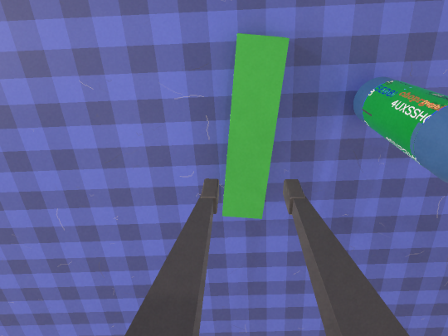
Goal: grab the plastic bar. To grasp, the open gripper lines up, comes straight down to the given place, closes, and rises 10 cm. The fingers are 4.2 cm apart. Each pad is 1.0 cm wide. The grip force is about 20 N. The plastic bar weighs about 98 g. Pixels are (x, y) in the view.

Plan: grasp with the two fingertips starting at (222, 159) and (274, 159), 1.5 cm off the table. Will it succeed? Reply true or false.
true
